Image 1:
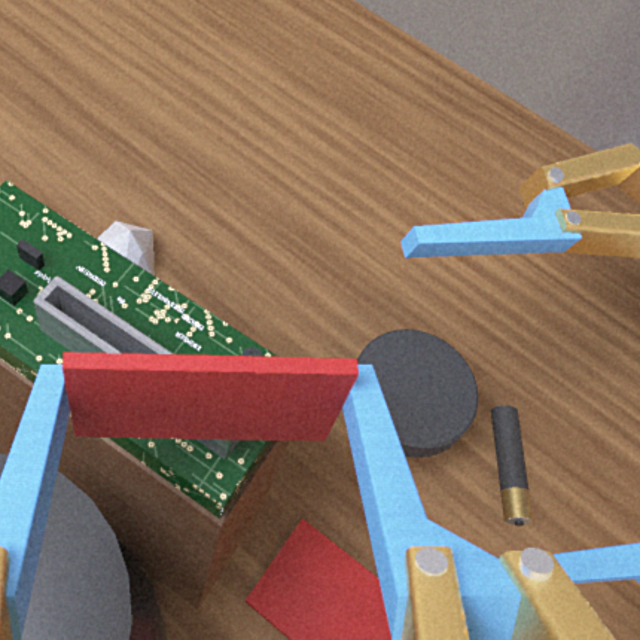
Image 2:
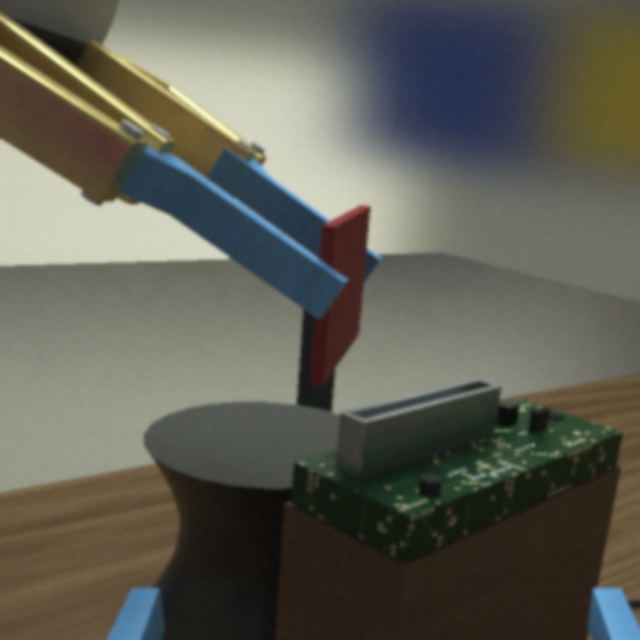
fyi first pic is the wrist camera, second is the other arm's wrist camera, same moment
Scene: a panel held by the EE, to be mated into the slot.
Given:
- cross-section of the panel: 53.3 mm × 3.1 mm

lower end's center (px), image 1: x=201, y=432
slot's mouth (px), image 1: x=139, y=352
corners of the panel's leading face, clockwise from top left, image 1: x=76, y=422, x=323, y=427, x=325, y=441, x=75, y=437
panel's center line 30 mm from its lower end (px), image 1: x=209, y=376
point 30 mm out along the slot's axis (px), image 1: x=138, y=293
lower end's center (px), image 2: x=337, y=357
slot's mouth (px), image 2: x=427, y=398
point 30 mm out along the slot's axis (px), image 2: x=440, y=290
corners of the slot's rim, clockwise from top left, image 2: x=350, y=413, x=479, y=380, x=493, y=385, x=364, y=418
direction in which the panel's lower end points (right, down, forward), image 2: [-0.09, 0.94, 0.31]
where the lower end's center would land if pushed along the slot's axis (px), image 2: x=333, y=402
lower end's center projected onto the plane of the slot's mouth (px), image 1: x=198, y=450

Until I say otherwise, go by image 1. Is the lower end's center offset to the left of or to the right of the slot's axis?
right

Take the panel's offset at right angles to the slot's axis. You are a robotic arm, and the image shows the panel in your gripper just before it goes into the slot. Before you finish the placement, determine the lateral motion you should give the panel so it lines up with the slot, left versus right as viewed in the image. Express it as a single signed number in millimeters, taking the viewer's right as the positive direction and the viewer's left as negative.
-15.0 mm

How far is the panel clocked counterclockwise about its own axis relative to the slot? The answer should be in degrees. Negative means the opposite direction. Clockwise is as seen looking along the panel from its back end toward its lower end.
35

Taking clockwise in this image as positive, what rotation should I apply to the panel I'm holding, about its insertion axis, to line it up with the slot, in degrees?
+35°

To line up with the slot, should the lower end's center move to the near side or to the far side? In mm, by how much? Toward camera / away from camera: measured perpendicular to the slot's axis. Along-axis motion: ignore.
far side, 23.0 mm

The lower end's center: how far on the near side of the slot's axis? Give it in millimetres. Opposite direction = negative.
23.0

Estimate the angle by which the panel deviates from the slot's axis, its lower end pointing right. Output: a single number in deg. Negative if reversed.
0

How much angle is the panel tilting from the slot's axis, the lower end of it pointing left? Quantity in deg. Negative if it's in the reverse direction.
0
